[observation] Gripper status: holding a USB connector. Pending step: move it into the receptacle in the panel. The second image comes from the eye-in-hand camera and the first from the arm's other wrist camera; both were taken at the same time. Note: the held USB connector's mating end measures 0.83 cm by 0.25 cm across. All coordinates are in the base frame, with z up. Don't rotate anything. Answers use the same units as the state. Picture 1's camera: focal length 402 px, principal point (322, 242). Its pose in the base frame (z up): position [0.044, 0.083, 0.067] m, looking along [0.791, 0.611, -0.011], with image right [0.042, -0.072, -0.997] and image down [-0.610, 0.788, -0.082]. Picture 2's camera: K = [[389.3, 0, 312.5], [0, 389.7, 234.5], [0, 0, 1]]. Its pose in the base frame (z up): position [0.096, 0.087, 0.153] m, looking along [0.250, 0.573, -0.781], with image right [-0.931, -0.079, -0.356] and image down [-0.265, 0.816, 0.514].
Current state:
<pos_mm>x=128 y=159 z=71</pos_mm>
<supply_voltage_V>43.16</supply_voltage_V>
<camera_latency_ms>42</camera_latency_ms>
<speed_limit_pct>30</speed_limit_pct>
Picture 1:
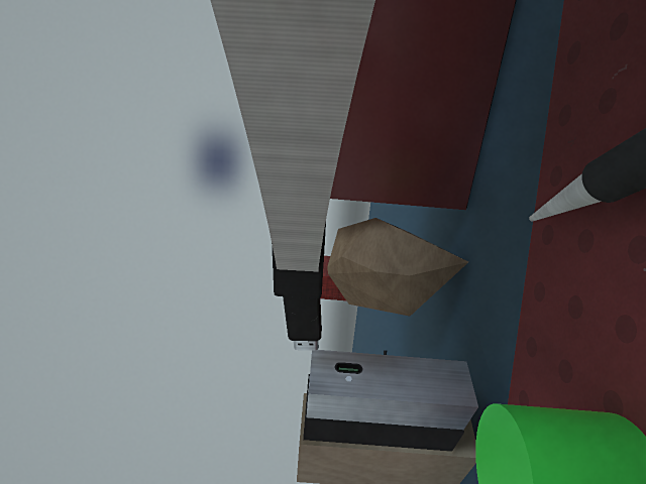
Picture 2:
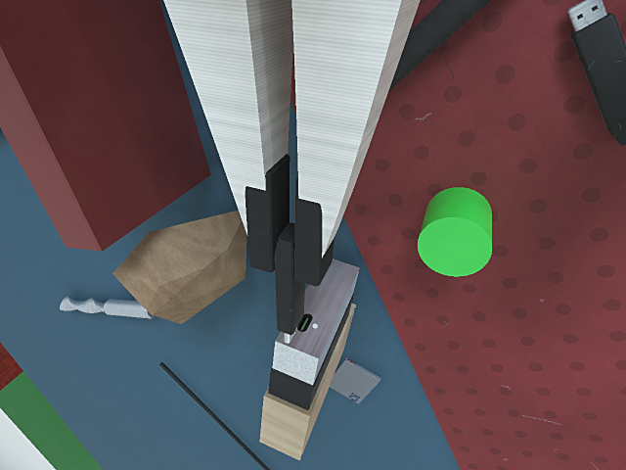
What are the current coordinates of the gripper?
x=128 y=159 z=71
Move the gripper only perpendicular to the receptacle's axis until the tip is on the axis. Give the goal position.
x=128 y=159 z=56
